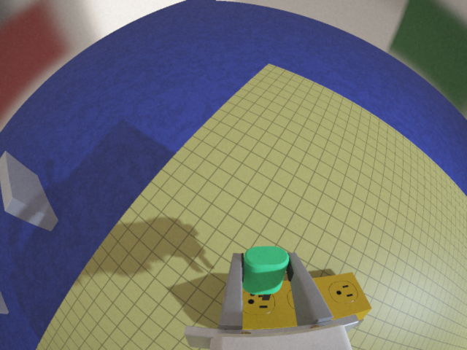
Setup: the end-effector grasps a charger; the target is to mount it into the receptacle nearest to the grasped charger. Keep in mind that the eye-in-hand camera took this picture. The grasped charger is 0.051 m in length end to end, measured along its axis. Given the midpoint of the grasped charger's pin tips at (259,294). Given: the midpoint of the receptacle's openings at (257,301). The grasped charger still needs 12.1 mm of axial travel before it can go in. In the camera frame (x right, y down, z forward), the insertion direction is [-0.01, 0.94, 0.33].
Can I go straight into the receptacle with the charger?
Yes. It's lined up and straight, so guide it straight in.
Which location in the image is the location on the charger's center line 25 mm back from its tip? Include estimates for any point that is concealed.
(262,277)
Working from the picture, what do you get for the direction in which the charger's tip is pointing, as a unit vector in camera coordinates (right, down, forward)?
[-0.01, 0.94, 0.34]
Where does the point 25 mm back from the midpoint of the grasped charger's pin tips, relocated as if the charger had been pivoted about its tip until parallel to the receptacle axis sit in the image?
(262,277)
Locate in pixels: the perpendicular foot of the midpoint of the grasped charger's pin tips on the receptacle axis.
(258,294)
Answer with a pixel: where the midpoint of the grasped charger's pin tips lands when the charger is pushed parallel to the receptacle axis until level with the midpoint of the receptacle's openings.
(257,301)
